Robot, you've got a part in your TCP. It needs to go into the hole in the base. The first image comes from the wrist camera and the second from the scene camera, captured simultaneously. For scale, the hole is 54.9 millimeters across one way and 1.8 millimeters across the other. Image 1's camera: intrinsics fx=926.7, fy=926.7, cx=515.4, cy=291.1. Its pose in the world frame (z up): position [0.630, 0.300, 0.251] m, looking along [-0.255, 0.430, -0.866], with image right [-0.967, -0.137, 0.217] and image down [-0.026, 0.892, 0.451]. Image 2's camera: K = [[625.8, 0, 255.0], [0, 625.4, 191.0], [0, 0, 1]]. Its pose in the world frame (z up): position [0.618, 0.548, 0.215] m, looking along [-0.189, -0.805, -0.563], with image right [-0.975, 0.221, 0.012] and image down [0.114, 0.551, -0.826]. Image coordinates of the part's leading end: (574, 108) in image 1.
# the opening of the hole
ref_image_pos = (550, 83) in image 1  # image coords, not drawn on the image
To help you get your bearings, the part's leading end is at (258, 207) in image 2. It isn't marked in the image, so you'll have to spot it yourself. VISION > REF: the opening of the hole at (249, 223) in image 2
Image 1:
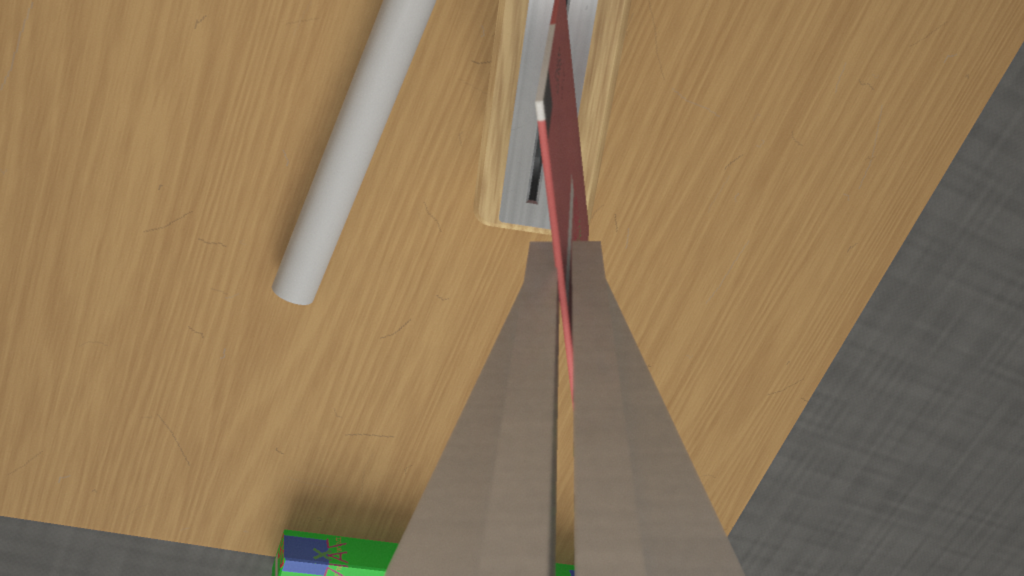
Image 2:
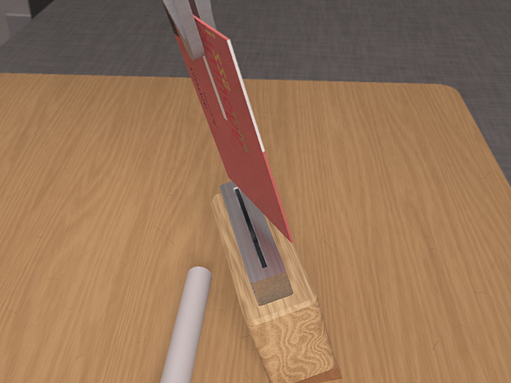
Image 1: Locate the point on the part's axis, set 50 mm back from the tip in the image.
(569, 199)
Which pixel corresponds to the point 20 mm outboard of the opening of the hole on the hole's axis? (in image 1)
(548, 106)
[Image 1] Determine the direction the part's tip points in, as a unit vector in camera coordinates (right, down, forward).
[0.07, -0.47, 0.88]
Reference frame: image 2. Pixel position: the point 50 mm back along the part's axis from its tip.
(223, 106)
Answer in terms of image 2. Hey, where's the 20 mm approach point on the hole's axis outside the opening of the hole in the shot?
(236, 186)
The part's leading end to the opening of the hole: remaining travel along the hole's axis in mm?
8.6 mm
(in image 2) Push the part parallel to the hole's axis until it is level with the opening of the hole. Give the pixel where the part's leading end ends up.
(263, 222)
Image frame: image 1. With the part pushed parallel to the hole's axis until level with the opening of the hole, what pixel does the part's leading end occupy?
(574, 98)
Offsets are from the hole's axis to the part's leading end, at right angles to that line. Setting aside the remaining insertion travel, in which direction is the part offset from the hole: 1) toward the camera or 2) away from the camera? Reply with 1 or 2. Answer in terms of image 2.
1
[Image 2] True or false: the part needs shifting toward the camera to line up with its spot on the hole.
False
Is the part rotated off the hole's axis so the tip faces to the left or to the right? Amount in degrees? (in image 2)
Right, 1°
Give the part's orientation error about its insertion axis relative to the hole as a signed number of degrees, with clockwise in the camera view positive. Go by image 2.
-15°
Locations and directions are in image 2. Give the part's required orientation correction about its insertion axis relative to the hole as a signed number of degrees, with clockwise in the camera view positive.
15°
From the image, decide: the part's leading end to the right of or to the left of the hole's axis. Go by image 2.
Right
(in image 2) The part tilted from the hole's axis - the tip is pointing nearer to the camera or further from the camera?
Further
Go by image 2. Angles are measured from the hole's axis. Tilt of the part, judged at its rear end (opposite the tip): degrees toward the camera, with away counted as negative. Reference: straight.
3°
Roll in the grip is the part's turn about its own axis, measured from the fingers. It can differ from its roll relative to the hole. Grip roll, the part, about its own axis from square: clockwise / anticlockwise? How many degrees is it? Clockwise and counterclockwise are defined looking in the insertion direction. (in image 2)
Anticlockwise, 5°
